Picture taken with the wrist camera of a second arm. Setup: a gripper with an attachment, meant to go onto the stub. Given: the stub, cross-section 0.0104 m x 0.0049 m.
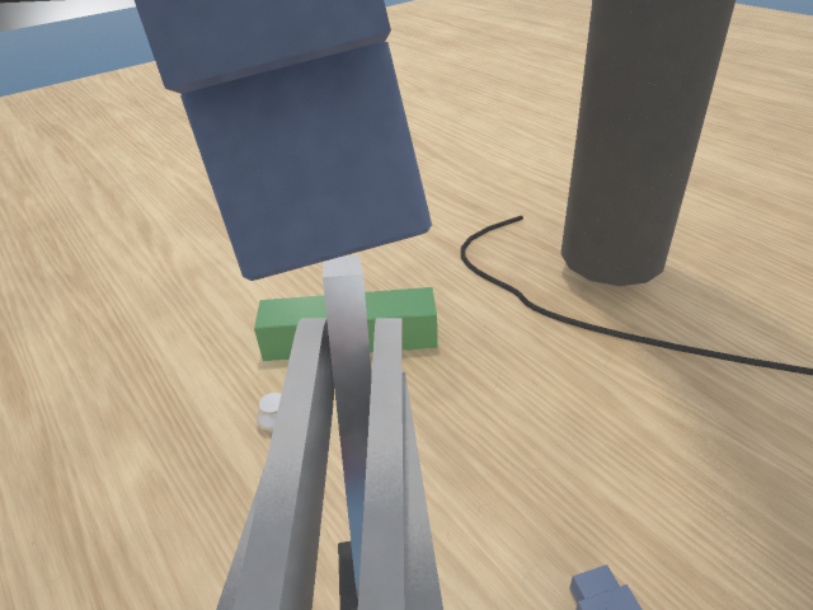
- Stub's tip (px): (341, 265)
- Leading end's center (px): (338, 235)
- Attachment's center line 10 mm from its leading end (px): (292, 76)
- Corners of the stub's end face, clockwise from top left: (322, 257), (358, 254), (363, 273), (322, 277)
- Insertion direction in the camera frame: [0.06, 0.95, 0.31]
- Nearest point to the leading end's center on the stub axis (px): (333, 179)
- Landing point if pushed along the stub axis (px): (352, 386)
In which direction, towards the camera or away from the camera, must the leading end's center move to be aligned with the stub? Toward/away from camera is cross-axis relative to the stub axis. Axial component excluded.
Away
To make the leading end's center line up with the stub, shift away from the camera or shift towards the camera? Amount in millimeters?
Away, 36.2 mm
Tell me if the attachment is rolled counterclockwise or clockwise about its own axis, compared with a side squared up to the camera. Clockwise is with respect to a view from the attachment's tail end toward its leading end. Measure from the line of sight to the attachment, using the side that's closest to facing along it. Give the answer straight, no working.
Clockwise
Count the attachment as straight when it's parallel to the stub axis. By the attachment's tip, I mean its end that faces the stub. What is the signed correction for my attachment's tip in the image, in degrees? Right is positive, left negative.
-11°
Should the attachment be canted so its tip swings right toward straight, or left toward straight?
Left
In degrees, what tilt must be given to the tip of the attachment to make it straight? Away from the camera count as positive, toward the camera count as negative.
+2°
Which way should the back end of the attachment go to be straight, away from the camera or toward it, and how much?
Toward the camera, 2 degrees.
